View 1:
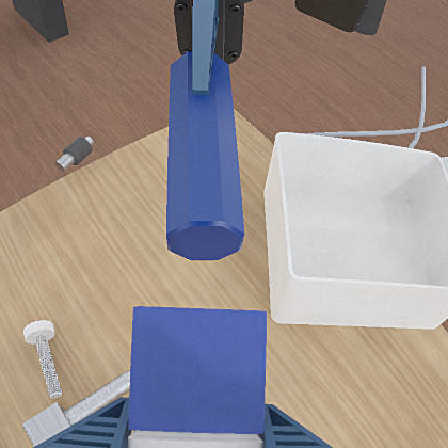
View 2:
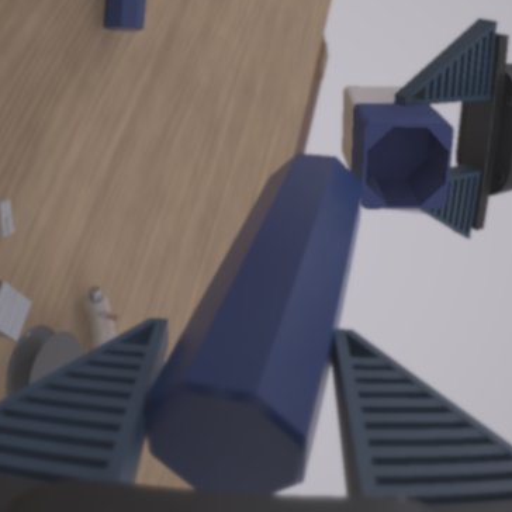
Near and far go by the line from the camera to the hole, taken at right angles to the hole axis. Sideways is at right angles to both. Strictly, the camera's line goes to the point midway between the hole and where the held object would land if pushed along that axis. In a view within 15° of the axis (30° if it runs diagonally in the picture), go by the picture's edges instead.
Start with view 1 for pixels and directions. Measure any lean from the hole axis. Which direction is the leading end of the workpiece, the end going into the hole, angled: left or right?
right
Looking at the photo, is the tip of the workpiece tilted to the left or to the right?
To the right.
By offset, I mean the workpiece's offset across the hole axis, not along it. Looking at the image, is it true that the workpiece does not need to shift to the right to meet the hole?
Yes
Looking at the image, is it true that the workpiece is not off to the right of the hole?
No
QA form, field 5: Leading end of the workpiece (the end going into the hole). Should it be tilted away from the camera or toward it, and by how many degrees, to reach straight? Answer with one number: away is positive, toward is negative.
13°
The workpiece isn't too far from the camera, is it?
Yes, it is.
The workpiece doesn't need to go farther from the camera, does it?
No, it doesn't.
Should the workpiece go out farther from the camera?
No
